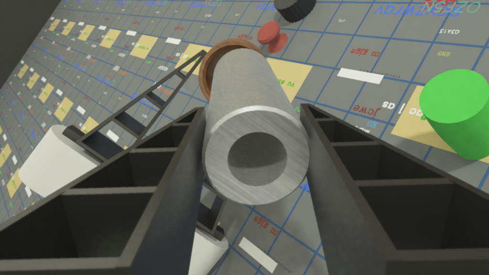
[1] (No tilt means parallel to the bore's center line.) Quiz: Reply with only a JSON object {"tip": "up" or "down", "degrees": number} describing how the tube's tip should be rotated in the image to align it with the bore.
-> {"tip": "down", "degrees": 4}
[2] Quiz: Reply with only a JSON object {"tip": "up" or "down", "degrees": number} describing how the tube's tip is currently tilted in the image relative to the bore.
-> {"tip": "up", "degrees": 4}
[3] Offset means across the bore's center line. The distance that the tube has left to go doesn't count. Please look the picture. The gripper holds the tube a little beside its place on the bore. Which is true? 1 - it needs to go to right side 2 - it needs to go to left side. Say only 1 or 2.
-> 2
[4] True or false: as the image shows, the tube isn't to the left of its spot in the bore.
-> True
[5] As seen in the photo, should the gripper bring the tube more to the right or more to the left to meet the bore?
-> It should bring it more to the left.
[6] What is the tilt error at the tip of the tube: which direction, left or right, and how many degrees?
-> Left, 2°
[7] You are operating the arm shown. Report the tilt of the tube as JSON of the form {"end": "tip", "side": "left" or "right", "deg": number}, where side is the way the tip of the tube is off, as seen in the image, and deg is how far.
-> {"end": "tip", "side": "left", "deg": 2}
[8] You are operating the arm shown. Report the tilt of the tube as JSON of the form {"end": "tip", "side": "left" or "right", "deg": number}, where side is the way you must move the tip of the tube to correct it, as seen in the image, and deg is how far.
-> {"end": "tip", "side": "right", "deg": 2}
